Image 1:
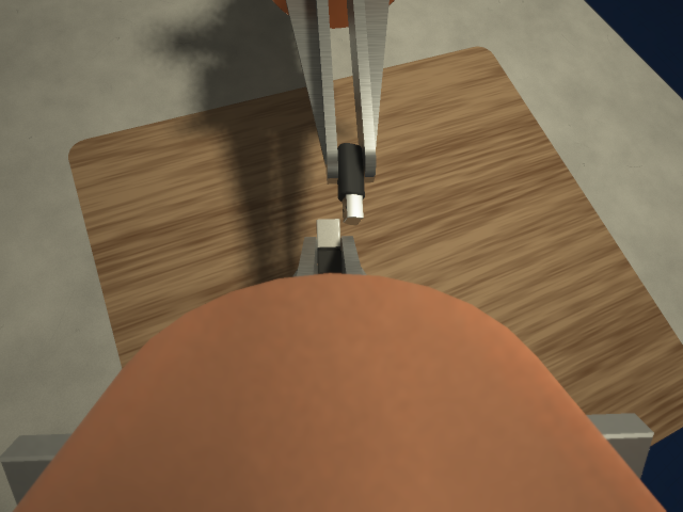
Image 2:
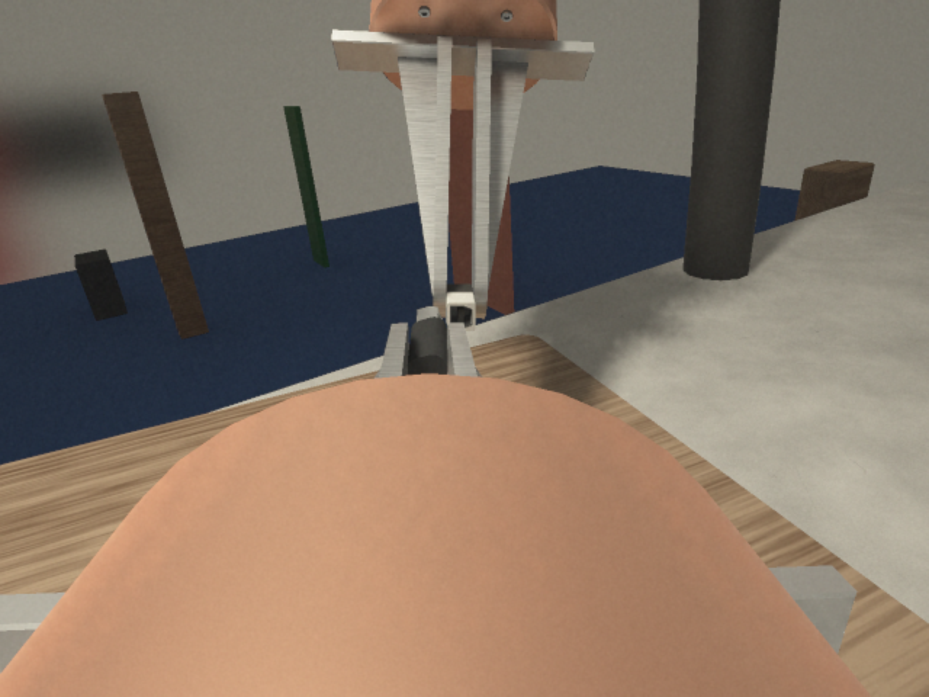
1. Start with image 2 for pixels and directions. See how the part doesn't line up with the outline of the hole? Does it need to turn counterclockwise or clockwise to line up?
clockwise
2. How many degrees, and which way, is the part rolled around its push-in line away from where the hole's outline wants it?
17.8° counterclockwise.
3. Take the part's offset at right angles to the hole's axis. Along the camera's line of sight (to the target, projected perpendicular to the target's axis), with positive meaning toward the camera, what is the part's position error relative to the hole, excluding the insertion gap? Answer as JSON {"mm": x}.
{"mm": 1}
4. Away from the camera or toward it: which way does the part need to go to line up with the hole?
away
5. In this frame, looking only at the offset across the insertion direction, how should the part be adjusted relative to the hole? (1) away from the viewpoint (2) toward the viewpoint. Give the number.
1
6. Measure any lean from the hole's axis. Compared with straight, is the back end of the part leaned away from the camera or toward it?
Away from the camera
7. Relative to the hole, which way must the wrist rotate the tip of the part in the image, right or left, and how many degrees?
Left, 1.5 degrees
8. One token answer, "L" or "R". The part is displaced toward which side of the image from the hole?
L
